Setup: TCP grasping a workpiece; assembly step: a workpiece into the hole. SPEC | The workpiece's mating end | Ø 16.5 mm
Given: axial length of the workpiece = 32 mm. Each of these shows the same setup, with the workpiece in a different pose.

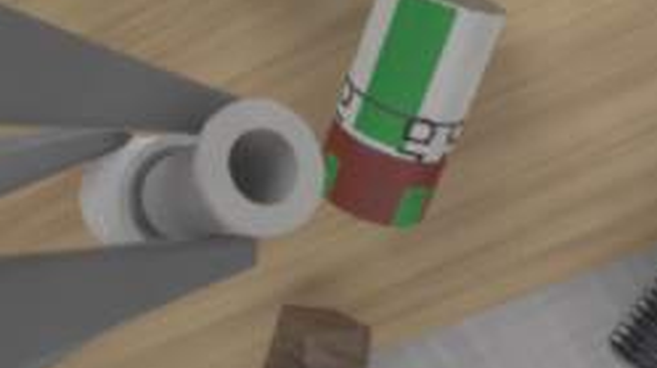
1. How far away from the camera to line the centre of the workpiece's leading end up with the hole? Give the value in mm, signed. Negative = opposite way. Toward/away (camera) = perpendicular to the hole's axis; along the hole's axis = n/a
0
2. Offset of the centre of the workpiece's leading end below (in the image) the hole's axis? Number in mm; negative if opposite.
0
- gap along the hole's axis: 2 mm

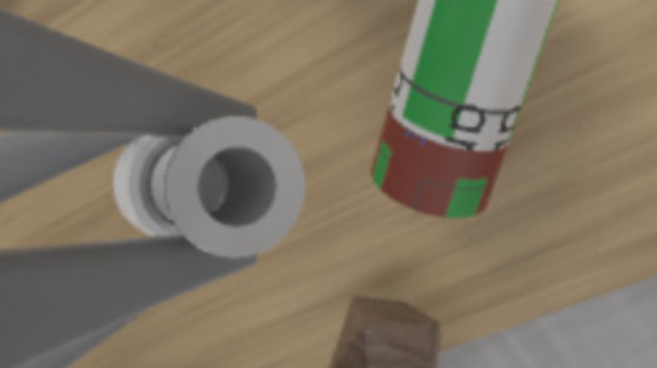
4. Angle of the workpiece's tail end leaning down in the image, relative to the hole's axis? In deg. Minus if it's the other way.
0
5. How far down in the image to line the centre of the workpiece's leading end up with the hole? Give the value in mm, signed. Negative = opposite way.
0
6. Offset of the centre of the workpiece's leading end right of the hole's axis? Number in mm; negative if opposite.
0
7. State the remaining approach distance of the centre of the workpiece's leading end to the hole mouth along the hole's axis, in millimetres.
Unclear when looking along the axis: roughly 0 to 14 mm. A side view would help.

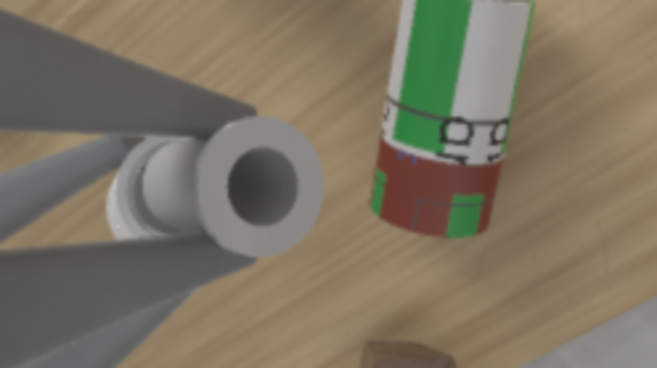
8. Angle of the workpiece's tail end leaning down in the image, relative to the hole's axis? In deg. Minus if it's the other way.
+9
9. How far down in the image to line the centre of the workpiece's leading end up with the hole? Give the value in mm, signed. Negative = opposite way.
0
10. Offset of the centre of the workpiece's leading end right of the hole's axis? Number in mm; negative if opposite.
0
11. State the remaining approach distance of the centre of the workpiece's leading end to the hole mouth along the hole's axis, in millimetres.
Unclear when looking along the axis: roughly 1 to 19 mm. A side view would help.

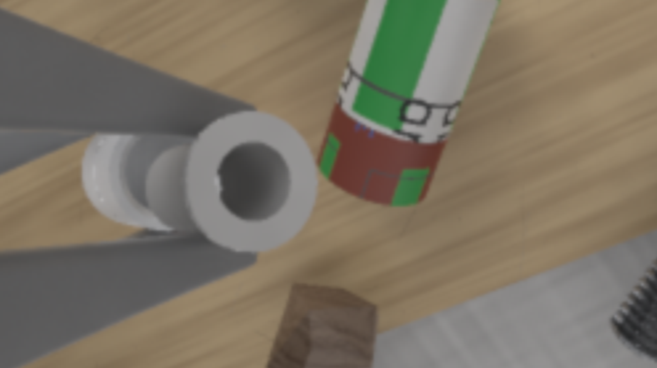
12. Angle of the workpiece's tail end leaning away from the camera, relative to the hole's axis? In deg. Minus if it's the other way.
0
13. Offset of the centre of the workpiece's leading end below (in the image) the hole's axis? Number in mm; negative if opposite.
+3
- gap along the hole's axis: 12 mm

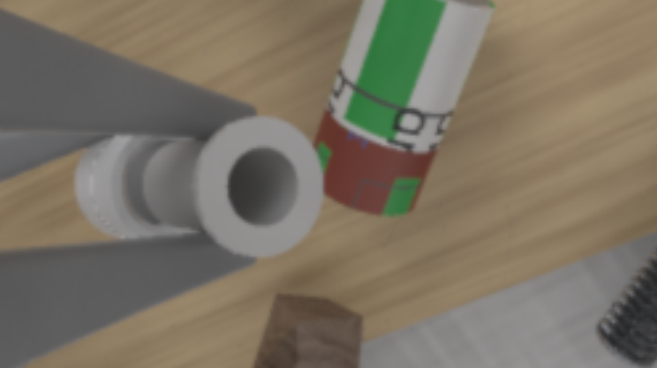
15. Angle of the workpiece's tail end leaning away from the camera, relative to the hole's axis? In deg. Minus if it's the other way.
0
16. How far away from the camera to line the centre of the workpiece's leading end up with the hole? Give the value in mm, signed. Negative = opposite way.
0
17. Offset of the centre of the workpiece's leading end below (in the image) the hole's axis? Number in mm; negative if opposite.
0
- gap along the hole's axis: 6 mm

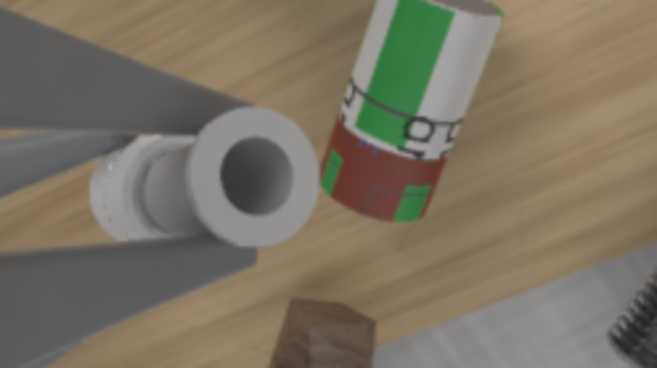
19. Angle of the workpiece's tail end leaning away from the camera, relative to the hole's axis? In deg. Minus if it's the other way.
-1
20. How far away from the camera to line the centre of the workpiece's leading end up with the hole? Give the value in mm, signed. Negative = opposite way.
+2
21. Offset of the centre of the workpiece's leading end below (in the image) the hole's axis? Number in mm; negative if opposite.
0
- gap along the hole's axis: 9 mm

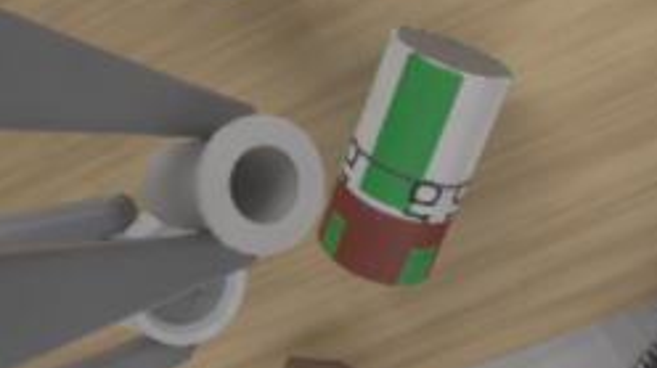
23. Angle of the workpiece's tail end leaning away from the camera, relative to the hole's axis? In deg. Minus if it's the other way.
+1
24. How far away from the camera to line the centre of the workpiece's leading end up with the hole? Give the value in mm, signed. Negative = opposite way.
+4
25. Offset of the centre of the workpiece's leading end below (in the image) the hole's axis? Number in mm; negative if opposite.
-18
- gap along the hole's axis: 1 mm

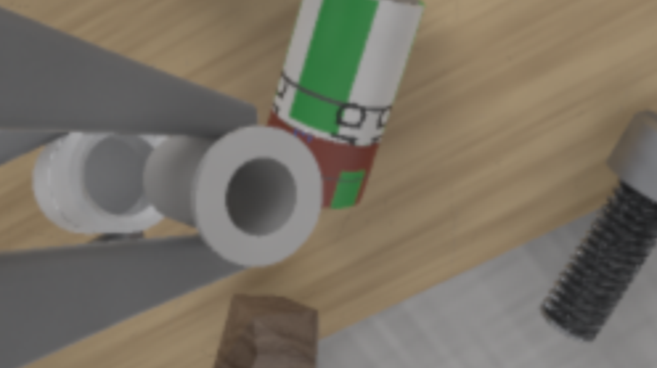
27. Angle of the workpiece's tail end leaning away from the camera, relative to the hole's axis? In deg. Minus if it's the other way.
-5
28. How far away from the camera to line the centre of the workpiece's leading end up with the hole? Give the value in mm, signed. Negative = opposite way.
-3
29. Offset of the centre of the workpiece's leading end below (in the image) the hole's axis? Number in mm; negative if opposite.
+2
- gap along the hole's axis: 21 mm
